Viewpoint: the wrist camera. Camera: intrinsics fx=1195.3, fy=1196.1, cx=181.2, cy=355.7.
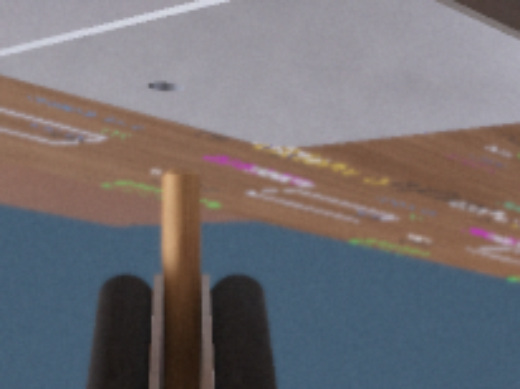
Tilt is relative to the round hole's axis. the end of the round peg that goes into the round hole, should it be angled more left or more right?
right

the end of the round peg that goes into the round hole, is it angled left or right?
left

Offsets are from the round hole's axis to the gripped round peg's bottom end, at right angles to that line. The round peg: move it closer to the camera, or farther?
Farther

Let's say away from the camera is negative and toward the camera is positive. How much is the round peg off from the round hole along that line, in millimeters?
+12.3 mm

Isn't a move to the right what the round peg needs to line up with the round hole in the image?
No

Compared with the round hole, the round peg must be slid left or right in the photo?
Left

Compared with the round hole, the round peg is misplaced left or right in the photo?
Right
